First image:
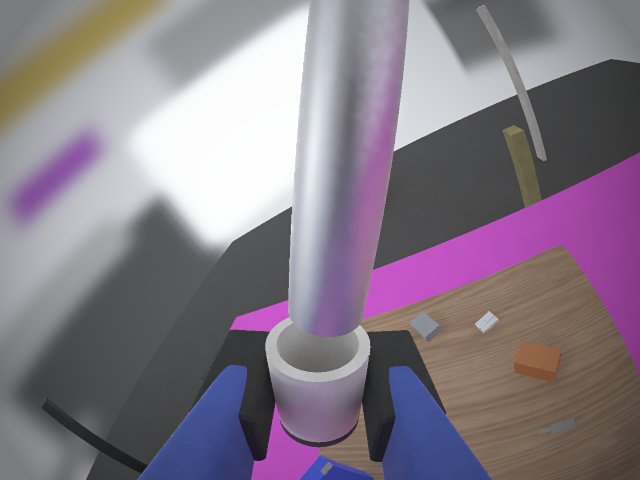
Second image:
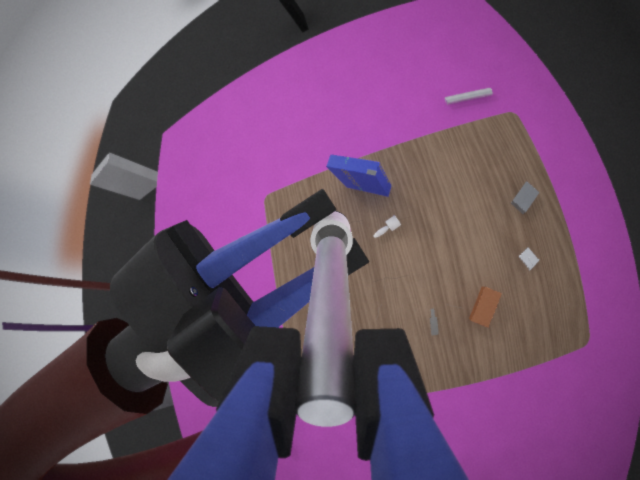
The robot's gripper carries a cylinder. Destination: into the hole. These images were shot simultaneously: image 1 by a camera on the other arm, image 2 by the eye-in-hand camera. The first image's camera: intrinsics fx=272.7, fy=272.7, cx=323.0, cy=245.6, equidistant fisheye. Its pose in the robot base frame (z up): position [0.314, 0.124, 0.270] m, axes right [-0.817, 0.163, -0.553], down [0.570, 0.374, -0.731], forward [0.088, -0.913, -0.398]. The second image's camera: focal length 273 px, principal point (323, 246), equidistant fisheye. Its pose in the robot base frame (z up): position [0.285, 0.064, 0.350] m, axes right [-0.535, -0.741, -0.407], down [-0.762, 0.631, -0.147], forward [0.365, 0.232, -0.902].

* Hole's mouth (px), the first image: (317, 342)
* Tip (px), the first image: (325, 314)
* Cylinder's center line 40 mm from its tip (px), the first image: (356, 39)
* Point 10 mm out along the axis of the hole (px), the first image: (317, 295)
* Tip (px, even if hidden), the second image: (331, 248)
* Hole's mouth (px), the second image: (331, 240)
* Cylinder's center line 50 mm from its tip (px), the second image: (328, 328)
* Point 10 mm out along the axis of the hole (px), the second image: (331, 247)
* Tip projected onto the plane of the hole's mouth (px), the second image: (331, 244)
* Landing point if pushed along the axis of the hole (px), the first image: (325, 345)

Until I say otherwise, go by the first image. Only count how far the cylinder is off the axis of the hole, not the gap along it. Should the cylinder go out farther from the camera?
Yes

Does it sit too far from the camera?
No.

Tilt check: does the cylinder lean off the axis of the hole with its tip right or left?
Left

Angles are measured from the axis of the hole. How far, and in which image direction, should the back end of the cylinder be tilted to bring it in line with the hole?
5.2° to the left

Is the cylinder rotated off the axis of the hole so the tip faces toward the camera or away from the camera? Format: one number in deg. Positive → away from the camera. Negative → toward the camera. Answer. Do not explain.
3.6
